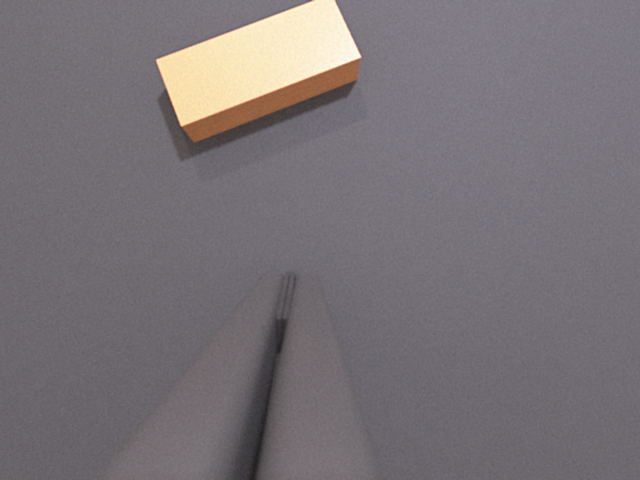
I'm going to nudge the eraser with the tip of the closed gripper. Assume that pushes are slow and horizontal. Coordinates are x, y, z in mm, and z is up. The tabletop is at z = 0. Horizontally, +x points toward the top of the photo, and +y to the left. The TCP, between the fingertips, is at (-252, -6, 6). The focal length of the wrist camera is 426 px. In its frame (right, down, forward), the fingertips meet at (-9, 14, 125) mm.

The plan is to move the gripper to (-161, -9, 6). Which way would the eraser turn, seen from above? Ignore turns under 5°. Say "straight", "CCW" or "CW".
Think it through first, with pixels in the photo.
The push goes from (290, 286) to (303, 7).
In the photo, it goes mostly up.
The center of mass is at (261, 70).
The push's line passes right of the center of mass.
Pushing up, right of the center of mass, turns it counterclockwise.
Answer: CCW
